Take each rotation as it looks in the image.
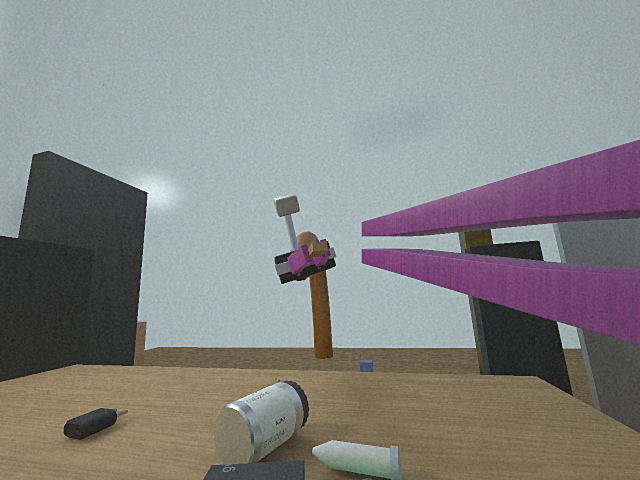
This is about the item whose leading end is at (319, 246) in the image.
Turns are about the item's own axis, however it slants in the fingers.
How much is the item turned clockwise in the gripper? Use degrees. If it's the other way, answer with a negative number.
13
